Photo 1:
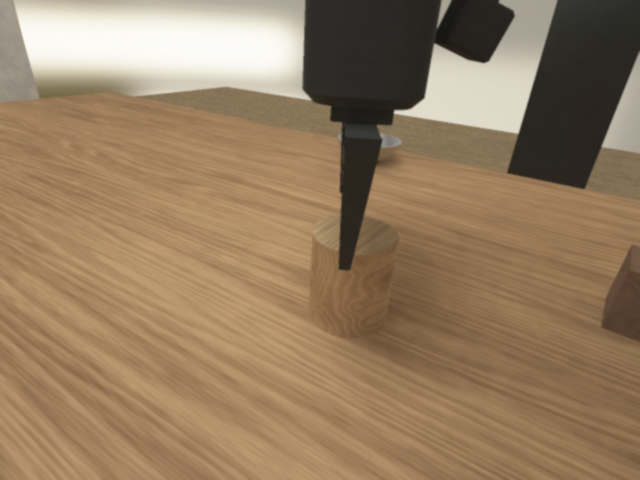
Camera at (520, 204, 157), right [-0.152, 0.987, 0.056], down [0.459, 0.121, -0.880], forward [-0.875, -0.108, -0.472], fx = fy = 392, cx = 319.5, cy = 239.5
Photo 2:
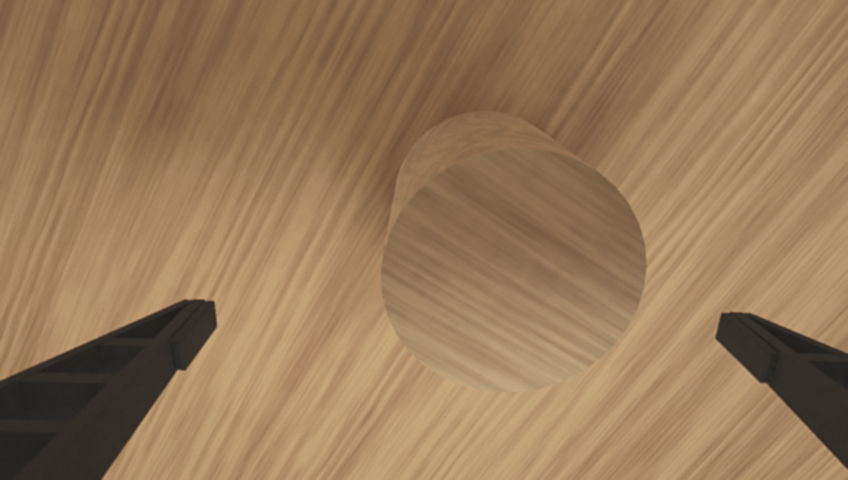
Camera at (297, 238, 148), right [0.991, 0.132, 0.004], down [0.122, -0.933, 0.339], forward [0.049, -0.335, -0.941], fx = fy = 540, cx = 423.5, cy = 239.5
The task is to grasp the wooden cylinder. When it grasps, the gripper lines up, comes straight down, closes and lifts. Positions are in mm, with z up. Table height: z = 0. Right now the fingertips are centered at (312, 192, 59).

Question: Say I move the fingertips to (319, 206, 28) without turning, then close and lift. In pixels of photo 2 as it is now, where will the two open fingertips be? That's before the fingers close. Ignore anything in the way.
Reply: (293, 200) and (693, 210)

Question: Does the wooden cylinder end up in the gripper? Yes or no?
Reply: Yes

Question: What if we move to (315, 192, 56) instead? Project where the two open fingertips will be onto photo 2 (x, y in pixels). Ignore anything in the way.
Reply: (236, 307) and (722, 319)

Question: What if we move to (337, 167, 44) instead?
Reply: (350, 392) and (754, 400)
